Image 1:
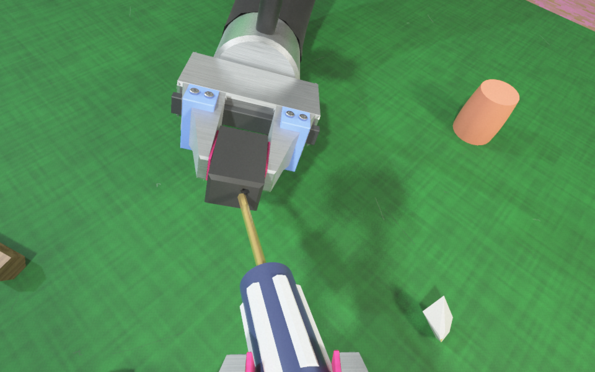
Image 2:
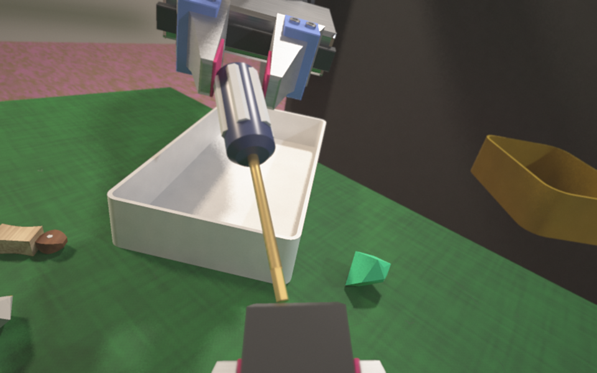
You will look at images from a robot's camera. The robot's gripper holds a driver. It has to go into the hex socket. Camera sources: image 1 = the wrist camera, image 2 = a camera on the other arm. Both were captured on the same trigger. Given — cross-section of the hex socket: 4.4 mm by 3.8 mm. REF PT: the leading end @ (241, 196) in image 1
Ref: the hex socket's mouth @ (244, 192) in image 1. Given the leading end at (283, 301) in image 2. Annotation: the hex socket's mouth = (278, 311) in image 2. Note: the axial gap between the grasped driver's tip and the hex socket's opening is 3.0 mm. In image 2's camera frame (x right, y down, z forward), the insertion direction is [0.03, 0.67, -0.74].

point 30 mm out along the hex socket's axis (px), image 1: (238, 242)
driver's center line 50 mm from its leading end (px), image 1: (262, 268)
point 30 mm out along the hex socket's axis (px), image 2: (279, 230)
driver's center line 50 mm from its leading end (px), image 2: (254, 165)
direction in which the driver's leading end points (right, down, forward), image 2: [0.23, 0.83, -0.51]
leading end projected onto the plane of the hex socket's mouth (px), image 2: (282, 311)
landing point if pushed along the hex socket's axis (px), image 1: (242, 191)
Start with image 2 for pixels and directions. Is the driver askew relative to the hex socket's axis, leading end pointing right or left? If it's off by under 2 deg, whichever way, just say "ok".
right
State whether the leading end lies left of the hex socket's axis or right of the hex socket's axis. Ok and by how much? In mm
right, 1 mm
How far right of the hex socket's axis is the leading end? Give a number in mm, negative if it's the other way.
1
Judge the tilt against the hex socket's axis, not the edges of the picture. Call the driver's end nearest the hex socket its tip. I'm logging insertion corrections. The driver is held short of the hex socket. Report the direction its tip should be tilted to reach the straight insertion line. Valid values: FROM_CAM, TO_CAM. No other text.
TO_CAM
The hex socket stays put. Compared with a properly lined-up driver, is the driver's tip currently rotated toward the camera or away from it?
The tip is rotated 16° away from the camera.
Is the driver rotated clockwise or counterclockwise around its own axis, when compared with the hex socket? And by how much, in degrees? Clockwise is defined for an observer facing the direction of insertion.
Unclear from this view: somewhere between 8 deg counterclockwise and 43 deg counterclockwise. I'd look again from closer, or from another side.
